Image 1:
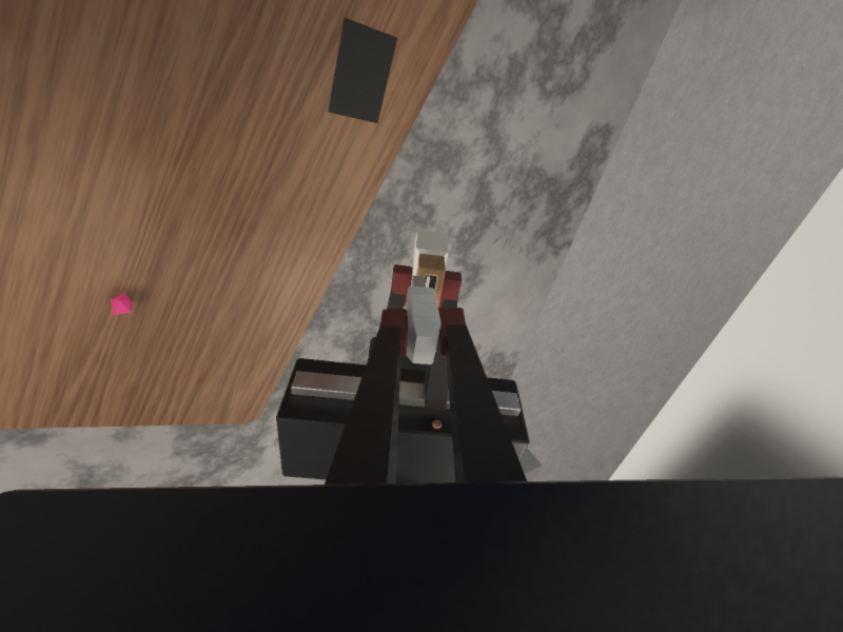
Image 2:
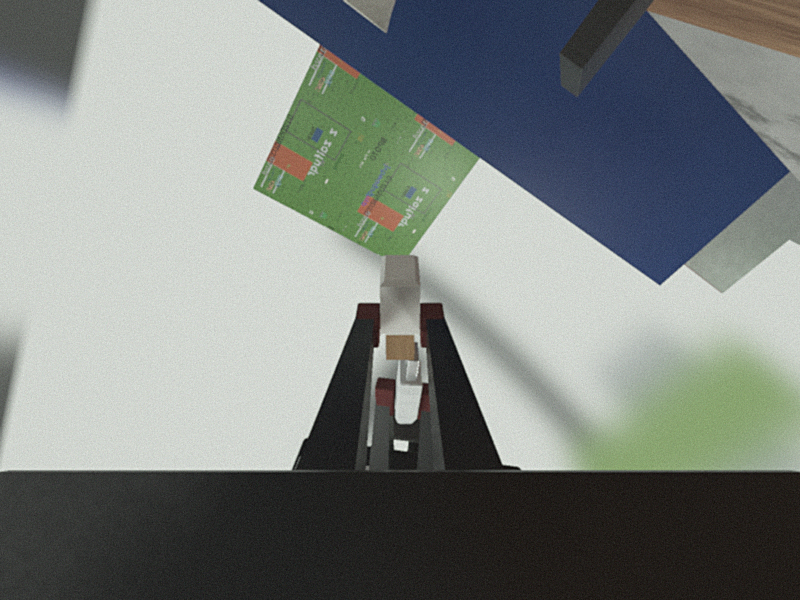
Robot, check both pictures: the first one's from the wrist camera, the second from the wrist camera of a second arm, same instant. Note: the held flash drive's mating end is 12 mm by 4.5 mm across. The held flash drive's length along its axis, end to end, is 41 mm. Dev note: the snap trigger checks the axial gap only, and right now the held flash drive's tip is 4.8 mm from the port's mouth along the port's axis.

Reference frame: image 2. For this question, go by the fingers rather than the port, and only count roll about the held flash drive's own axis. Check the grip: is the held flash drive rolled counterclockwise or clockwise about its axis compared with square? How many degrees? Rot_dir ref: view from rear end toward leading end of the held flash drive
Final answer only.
clockwise, 9°
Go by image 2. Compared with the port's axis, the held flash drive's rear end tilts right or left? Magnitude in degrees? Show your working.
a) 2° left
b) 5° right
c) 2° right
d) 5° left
Leading end at (413, 350)
30 mm back along its center line: (406, 398)
If it were straight, that would be at (412, 399)
The difference has a component of 5.4 px left
At about 2.16 px/mm, that's 5.4 / 2.16 = 2.5 mm
Its rear end leans asin(2.5 / 30) = 5° that way, so its leading end points right
Answer: d
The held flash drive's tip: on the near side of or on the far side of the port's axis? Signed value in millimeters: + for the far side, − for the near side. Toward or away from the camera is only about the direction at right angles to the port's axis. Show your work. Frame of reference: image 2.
Image 2: leading end at (413, 350), port at (399, 345)
Image 1: leading end at (416, 288), port at (429, 288)
Let g be the gap along the axis, d the offset away from image 2's camera, and s the offset to the right in image 2
s ≈ 5.5 mm
In image 2 it looks 2.3 mm out along the axis: 0.76 g - 0.65 d + 0.01 s = 2.3
In image 1 it looks 0.0 mm out along the axis: 0.51 g - 0.85 d - 0.12 s = 0.0
Solving: g = 4.7 mm, d = 2.0 mm
Answer: 2.0
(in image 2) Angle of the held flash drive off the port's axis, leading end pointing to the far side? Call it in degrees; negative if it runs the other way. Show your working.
Leading end at (413, 350)
30 mm back along its center line: (406, 398)
If it were straight, that would be at (412, 399)
The difference has a component of 0.7 px to the far side
At about 1.66 px/mm, that's 0.7 / 1.66 = 0.4 mm
Its rear end leans asin(0.4 / 30) = 1° that way, so its leading end points to the near side
Answer: -1
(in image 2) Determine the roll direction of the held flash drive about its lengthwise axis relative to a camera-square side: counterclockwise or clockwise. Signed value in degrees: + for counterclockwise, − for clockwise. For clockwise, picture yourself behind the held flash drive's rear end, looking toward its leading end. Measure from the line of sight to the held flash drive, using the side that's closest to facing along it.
-8
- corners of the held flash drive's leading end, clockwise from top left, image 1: (412, 275), (423, 276), (419, 301), (408, 300)
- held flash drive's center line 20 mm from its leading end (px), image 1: (420, 315)
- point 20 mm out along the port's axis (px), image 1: (429, 315)
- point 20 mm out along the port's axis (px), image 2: (399, 380)
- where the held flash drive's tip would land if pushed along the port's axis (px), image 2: (413, 341)
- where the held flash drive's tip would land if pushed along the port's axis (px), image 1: (416, 282)
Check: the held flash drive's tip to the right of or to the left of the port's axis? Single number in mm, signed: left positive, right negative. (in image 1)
5.3
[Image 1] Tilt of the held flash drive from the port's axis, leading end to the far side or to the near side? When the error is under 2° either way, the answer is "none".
none
